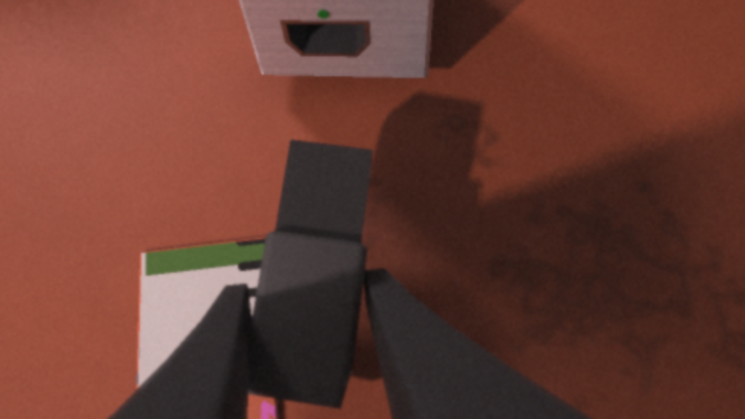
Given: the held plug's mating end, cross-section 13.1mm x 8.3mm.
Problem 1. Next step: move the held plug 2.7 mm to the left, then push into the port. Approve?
No. Tilt the held plug's tail end 3 degrees to the right and 8 degrees toward the viewer, pivoting on its tip. Twist it 4 degrees anticlockwise, as seen from its tail end. Then make that move, and slide it straight in.
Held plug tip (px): (332, 152)
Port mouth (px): (327, 38)
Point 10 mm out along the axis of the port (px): (322, 86)
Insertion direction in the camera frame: [0.10, -0.89, 0.45]
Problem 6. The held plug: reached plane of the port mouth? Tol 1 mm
No
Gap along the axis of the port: 22.1 mm
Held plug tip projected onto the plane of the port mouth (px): (342, 41)
